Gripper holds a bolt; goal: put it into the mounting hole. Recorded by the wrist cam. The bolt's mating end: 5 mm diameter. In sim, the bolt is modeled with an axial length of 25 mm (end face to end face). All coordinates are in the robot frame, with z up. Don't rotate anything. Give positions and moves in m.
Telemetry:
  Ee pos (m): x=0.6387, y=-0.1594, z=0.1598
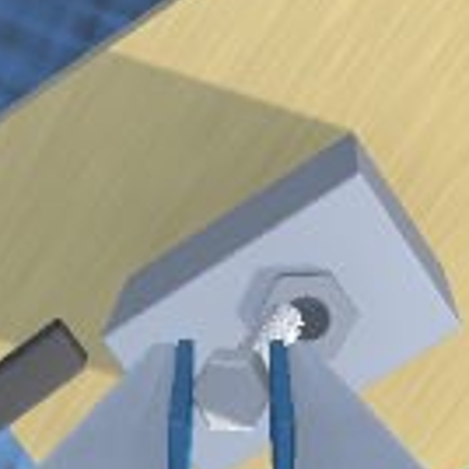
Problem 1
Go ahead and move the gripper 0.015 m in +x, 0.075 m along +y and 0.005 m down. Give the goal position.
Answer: x=0.6537, y=-0.0844, z=0.1548
